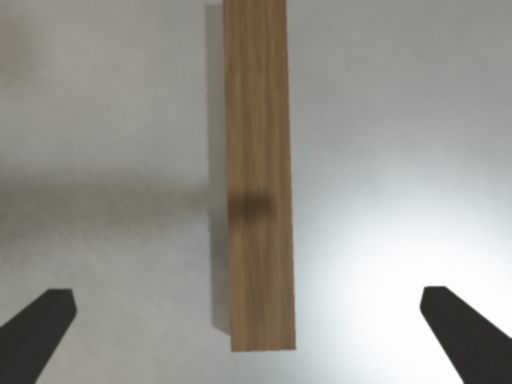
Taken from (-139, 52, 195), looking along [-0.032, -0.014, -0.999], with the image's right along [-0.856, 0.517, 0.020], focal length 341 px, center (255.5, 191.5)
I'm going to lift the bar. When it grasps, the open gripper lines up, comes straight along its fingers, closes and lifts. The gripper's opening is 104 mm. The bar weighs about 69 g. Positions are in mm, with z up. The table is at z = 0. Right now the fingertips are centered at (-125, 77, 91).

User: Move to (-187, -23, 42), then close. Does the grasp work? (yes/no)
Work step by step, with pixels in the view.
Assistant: Open fingertips: (137, 4) and (366, 5)
Their height above the table: 42 mm
Way in: clear.
Between the pads: nothing. They close 24 mm short of it.
Answer: no

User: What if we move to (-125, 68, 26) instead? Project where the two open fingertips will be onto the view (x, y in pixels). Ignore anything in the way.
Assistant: (133, 245) and (345, 244)
